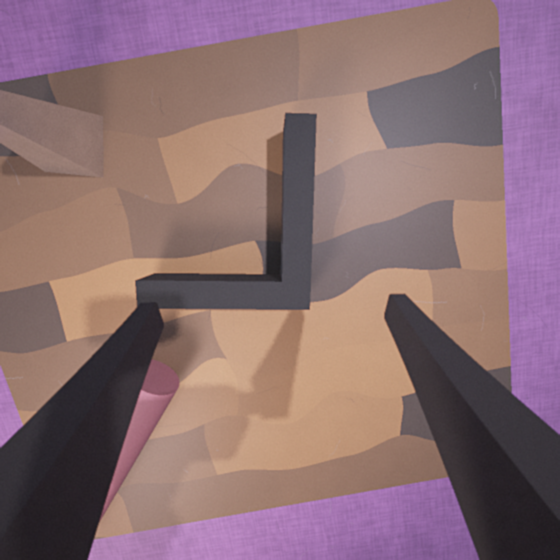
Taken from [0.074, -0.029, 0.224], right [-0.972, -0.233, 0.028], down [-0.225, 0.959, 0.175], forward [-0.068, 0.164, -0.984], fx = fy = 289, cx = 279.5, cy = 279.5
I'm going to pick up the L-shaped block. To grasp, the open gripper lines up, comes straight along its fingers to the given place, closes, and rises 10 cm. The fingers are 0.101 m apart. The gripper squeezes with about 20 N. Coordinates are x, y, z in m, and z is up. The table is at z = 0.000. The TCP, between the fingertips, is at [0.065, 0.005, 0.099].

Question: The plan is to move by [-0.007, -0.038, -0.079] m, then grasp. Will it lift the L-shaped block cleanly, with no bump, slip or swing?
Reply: Yes
